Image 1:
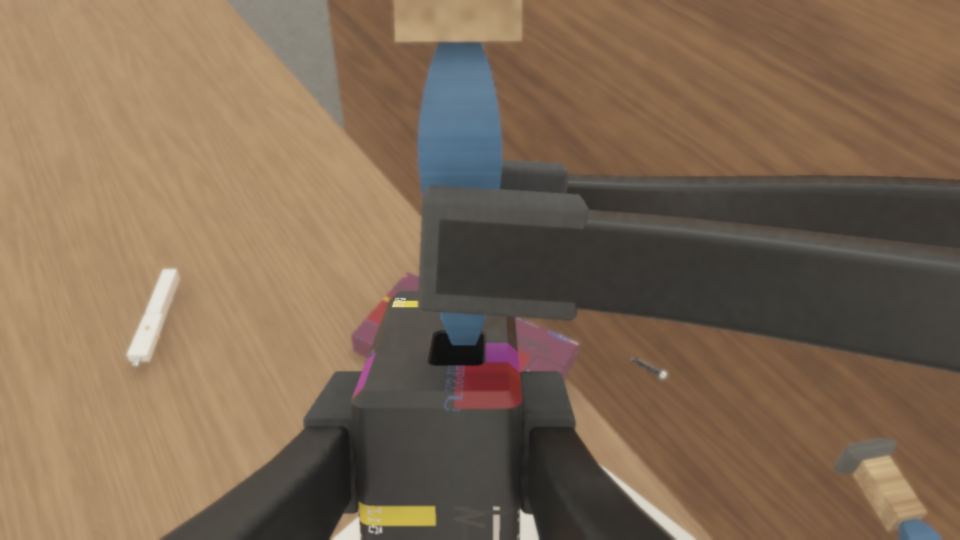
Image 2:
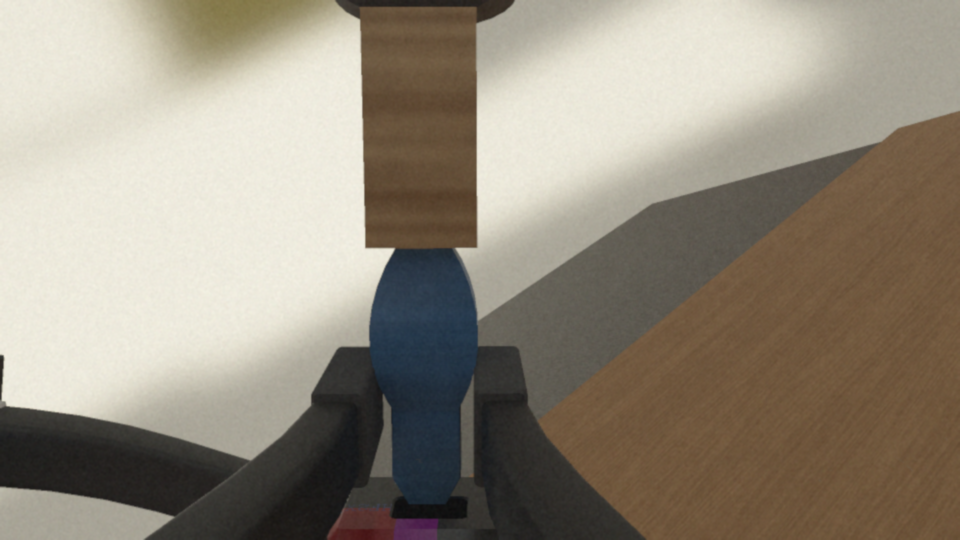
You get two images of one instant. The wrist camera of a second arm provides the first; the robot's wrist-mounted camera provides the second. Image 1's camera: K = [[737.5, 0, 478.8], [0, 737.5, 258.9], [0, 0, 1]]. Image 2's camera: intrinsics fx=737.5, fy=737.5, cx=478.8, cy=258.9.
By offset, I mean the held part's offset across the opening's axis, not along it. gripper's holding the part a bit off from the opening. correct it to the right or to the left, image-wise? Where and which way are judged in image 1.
to the left
